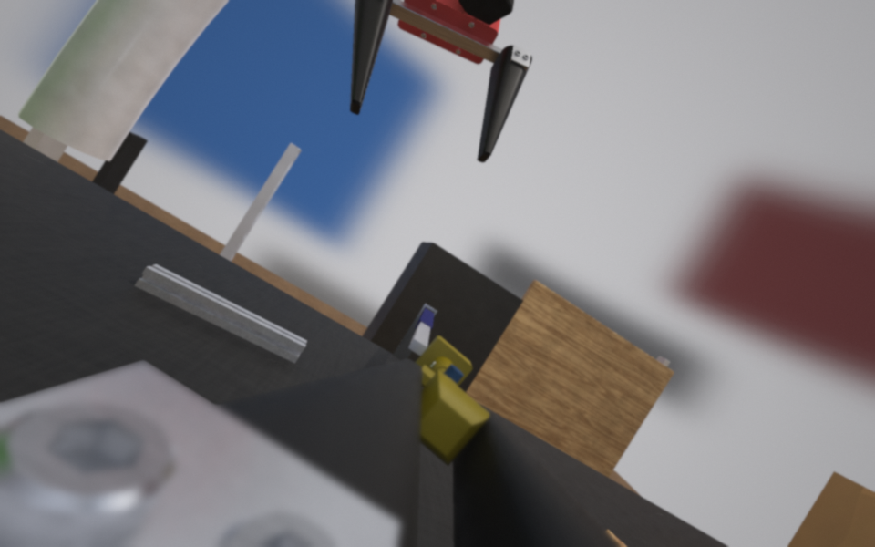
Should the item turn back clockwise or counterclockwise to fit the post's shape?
counterclockwise
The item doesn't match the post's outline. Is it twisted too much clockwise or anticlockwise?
clockwise
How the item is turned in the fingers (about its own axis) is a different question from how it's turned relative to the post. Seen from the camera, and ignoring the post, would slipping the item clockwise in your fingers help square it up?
No
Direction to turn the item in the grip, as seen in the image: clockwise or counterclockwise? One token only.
counterclockwise
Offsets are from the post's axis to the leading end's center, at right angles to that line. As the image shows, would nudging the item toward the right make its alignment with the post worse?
Yes
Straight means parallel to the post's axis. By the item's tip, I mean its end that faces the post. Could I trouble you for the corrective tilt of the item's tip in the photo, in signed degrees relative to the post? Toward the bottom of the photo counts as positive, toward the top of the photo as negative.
-2°
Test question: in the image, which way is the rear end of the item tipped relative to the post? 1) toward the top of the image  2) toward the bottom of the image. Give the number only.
1
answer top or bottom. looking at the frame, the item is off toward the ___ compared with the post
bottom
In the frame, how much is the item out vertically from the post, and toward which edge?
6.7 mm, toward the bottom edge
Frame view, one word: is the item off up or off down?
down
